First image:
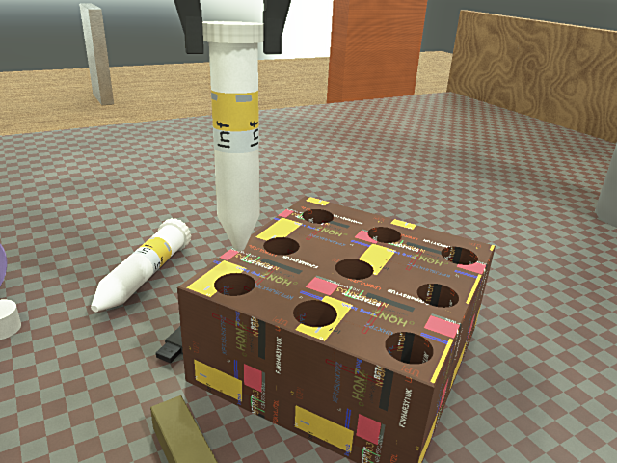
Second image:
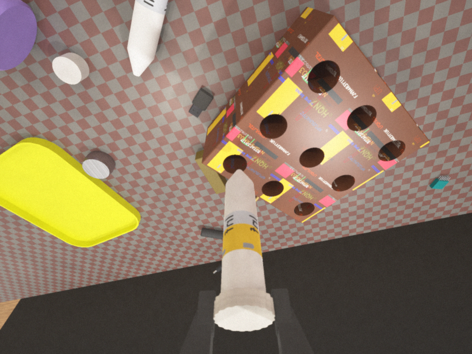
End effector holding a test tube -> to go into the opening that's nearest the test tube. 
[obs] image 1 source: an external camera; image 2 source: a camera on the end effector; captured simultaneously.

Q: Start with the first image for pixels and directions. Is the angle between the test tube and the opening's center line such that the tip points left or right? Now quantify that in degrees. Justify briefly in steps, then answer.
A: Tip at (239, 248)
50 mm back along its center line: (237, 164)
If it were straight, that would be at (238, 166)
The difference has a component of 0.8 px left
At about 1.9 px/mm, that's 0.8 / 1.9 = 0.4 mm
Its back end leans asin(0.4 / 50) = 0° that way
=> 0°
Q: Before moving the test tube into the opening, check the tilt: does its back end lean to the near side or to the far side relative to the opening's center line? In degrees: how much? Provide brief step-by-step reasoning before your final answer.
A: Tip at (239, 248)
50 mm back along its center line: (237, 164)
If it were straight, that would be at (238, 166)
The difference has a component of 2.1 px to the far side
At about 0.68 px/mm, that's 2.1 / 0.68 = 3.1 mm
Its back end leans asin(3.1 / 50) = 4° that way, so its tip points to the near side
=> 4° to the far side
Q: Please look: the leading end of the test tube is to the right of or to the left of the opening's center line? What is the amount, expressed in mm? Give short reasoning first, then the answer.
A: Tip at (239, 248), opening at (234, 283)
Gap along the axis ≈ 19.7 mm
Pushed straight in, it lands at (240, 277)
Its miss has a component of 5.5 px right
Scale that way ≈ 1.72 px/mm
Offset = 5.5 / 1.72 = 3.2 mm
=> 3.2 mm right
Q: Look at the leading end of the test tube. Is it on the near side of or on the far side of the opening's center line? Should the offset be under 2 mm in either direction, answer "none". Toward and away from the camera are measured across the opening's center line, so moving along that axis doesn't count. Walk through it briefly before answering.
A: The first image: tip at (239, 248), opening at (234, 283)
The second image: tip at (239, 172), opening at (234, 164)
Let g be the gap along the axis, d the offset away from the first image's camera, and s the offset to the right in the first image
s ≈ 3.2 mm
In the first image it looks 20.1 mm out along the axis: 0.83 g + 0.56 d = 20.1
In the second image it looks 6.8 mm out along the axis: 0.61 g - 0.79 d + 0.06 s = 6.8
Solving: g = 19.6 mm, d = 6.8 mm
=> far side
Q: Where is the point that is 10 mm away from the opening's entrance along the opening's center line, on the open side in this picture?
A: (234, 269)
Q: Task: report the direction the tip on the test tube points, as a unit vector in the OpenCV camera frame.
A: [-0.03, 0.91, 0.41]
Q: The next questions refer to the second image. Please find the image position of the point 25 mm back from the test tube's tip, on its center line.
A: (239, 190)
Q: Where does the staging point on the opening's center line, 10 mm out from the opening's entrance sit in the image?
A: (235, 170)
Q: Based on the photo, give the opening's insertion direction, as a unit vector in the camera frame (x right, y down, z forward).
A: [-0.01, -0.65, 0.76]
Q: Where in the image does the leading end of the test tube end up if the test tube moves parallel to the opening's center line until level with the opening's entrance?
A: (238, 159)
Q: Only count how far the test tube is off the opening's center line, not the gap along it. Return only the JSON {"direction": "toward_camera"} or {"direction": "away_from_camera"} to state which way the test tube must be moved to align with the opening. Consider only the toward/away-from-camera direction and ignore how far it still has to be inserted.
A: {"direction": "away_from_camera"}
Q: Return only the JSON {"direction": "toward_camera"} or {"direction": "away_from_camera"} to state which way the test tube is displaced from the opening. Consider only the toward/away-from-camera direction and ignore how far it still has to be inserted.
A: {"direction": "toward_camera"}
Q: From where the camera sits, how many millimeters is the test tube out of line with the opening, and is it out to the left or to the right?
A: 3.8 mm, to the right
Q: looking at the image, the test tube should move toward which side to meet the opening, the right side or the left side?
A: the left side
